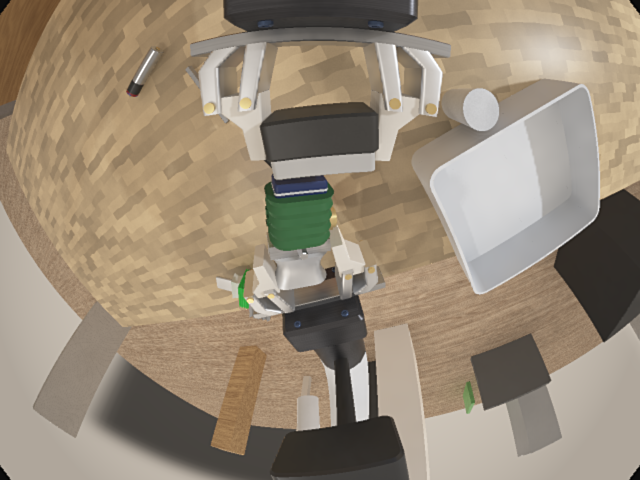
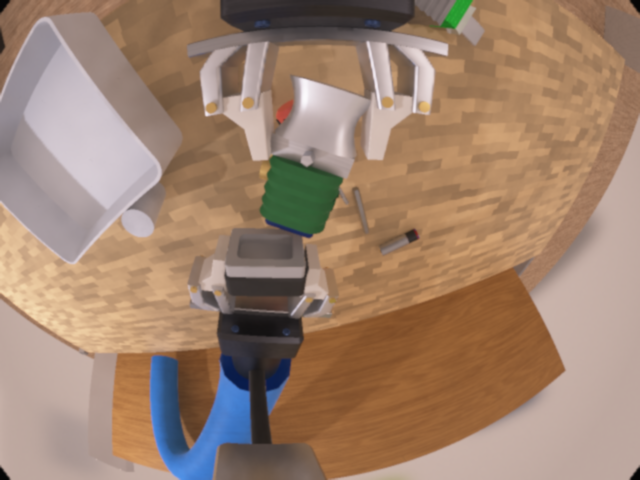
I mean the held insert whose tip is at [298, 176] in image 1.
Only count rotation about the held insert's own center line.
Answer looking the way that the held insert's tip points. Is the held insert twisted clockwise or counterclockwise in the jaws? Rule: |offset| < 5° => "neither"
clockwise
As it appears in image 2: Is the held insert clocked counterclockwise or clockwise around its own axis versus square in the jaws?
clockwise
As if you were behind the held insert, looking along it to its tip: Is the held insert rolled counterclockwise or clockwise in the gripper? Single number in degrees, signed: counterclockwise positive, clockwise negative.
-10
